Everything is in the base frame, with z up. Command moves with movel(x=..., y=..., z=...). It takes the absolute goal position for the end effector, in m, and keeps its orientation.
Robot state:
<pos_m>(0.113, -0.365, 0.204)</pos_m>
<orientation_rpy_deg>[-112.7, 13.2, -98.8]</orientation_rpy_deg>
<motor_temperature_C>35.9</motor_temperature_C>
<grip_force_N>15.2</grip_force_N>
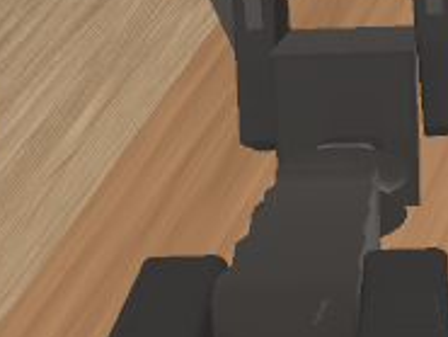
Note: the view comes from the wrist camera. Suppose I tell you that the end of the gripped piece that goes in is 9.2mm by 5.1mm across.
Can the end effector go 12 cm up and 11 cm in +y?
movel(x=0.113, y=-0.255, z=0.324)
